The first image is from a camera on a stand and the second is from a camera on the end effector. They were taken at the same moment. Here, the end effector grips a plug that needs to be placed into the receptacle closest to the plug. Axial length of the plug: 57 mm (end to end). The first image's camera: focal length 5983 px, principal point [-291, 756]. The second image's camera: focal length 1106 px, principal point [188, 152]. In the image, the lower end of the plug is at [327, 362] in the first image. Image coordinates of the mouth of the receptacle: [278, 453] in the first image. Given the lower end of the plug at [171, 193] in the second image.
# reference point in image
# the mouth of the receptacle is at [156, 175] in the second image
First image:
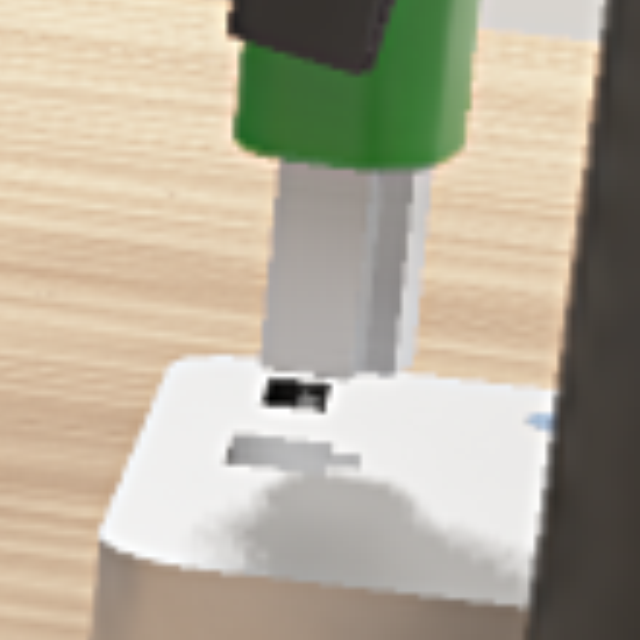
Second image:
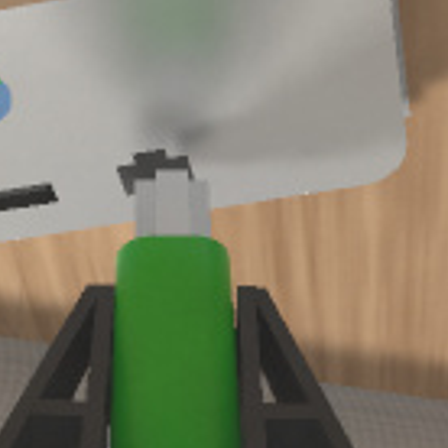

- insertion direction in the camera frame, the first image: [-0.09, 0.96, 0.25]

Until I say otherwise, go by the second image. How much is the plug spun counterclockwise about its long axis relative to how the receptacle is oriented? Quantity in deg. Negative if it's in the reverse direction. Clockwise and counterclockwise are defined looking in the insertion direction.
-13.5

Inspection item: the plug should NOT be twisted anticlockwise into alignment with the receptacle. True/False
False
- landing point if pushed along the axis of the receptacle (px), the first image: [315, 466]
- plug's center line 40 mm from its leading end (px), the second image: [175, 407]
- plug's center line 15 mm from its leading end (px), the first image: [348, 151]
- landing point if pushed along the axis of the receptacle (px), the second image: [171, 161]
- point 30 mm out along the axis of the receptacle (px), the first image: [326, 32]

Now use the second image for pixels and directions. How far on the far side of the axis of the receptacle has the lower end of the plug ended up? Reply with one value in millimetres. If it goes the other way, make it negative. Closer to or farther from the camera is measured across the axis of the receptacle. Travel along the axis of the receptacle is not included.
-3.5

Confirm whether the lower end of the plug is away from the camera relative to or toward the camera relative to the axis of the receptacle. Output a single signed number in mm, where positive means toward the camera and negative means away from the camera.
3.5
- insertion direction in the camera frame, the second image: [-0.01, -0.69, 0.73]
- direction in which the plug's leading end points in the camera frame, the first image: [-0.07, 0.96, 0.26]
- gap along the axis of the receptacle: 7.4 mm
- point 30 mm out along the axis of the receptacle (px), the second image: [153, 318]

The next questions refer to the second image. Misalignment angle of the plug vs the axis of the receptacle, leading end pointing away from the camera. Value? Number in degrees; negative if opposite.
-0.7
